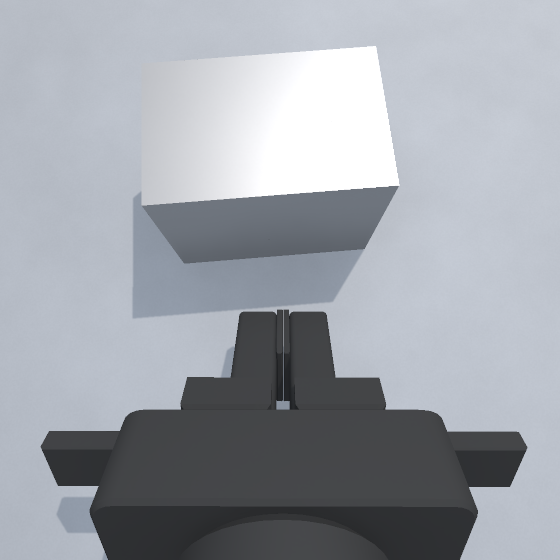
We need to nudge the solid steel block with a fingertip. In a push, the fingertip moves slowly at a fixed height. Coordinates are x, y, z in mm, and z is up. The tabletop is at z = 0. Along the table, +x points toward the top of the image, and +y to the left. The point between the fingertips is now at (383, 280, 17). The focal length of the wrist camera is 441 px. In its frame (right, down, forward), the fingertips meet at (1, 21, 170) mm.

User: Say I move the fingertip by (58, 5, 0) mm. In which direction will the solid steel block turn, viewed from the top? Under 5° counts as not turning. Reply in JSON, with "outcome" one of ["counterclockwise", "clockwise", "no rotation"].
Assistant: {"outcome": "no rotation"}
